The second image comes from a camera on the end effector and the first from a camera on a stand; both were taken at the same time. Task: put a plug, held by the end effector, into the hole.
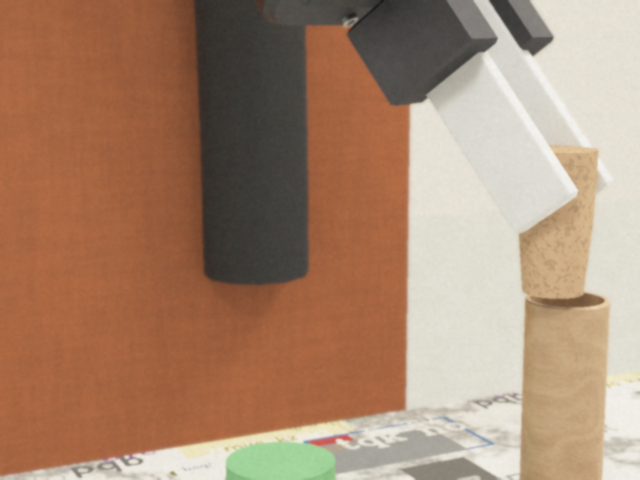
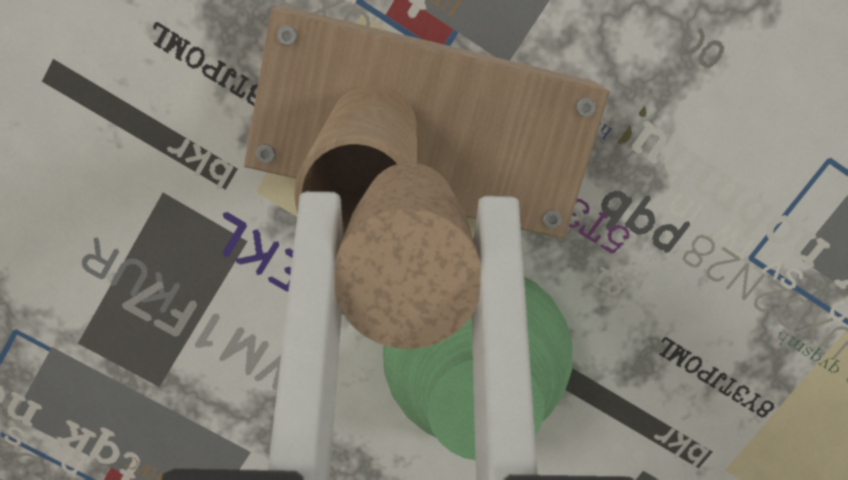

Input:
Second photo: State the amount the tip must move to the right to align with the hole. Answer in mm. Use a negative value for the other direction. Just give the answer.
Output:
-10
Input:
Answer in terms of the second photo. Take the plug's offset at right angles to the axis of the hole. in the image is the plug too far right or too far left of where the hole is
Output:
too far right
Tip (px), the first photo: (552,291)
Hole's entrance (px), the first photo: (567,298)
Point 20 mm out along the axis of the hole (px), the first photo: (570,228)
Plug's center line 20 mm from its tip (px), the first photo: (555,219)
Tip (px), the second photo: (409,205)
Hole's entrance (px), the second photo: (355,197)
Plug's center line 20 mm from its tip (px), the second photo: (408,239)
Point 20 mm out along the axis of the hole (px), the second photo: (347,228)
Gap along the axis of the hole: 4 mm
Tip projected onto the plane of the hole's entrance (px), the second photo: (410,200)
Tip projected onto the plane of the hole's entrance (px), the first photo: (552,306)
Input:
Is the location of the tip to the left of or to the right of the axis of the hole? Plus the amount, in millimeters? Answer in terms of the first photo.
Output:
4 mm left
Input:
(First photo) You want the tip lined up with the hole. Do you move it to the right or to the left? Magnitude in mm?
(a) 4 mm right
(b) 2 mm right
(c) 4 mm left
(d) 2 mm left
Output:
a
